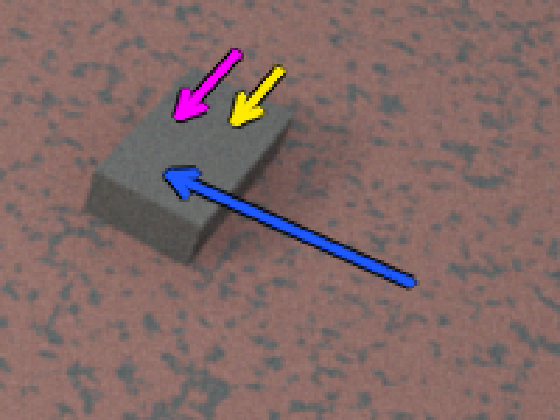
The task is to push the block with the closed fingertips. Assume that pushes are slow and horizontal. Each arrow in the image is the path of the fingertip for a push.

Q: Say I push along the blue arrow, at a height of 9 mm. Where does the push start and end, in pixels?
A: From (410, 282) to (169, 174)

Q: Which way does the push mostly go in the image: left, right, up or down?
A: left

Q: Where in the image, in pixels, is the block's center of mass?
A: (189, 161)

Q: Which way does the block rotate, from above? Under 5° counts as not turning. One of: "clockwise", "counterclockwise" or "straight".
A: clockwise
